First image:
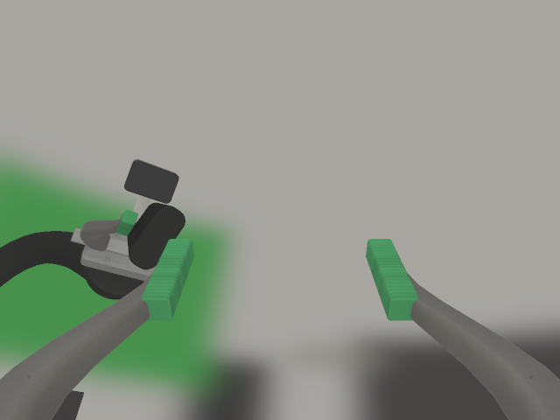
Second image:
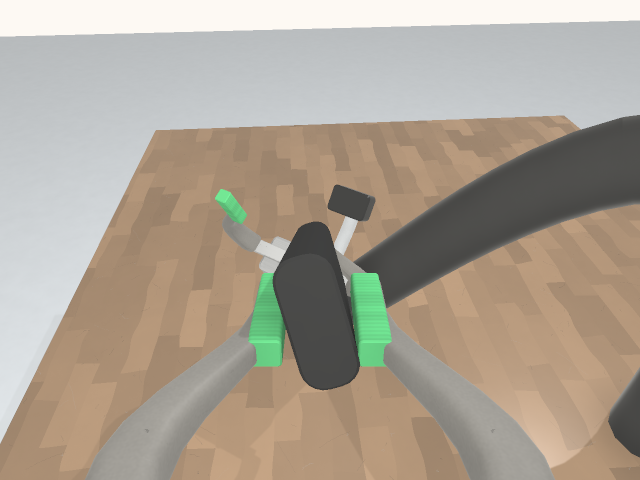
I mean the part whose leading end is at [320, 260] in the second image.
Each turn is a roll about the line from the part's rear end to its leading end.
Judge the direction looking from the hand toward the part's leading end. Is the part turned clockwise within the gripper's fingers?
No
